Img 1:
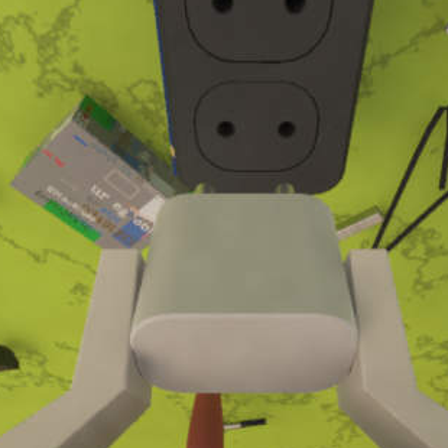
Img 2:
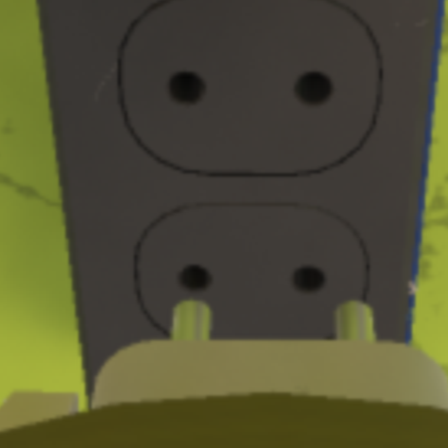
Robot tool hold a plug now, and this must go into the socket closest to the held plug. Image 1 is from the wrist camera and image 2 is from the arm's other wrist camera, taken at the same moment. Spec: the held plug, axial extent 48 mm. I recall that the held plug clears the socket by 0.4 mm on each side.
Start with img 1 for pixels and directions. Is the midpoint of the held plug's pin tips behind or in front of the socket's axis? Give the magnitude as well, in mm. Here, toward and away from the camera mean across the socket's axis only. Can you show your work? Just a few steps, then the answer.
Img 1: tip at (244, 189), socket at (256, 129)
Img 2: tip at (272, 311), socket at (249, 88)
Let g be the gap along the axis, d the offset away from img 1's camera, and s the offset to the right in img 1
s ≈ -3.5 mm
In img 1 it looks 13.7 mm out along the axis: 0.47 g + 0.88 d + 0.02 s = 13.7
In img 2 it looks 26.3 mm out along the axis: 0.48 g - 0.87 d + 0.06 s = 26.3
Solving: g = 42.5 mm, d = -7.0 mm
=> 7.0 mm in front
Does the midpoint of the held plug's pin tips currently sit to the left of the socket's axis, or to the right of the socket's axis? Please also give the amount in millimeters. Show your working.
Tip at (244, 189), socket at (256, 129)
Gap along the axis ≈ 42.3 mm
Pushed straight in, it lands at (244, 109)
Its miss has a component of 11.2 px to the left
Scale that way ≈ 3.24 px/mm
Offset = 11.2 / 3.24 = 3.5 mm
=> 3.5 mm left
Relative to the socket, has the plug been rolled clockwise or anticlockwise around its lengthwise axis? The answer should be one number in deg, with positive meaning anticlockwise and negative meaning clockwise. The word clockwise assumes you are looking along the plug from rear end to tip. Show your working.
Across its tip, its midline runs from (196, 189) to (293, 189)
Matched to the socket, that would run from (196, 189) to (293, 189)
So it's rolled about 0°
=> 0
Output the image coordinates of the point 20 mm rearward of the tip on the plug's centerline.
(244, 245)
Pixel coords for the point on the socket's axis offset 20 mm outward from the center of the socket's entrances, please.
(257, 164)
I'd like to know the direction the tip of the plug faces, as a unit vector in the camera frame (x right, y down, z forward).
[0.00, -0.69, 0.73]
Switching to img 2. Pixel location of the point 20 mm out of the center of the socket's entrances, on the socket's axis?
(246, 161)
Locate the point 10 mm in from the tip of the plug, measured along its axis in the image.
(272, 371)
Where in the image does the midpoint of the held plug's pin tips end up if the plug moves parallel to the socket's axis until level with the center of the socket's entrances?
(274, 128)
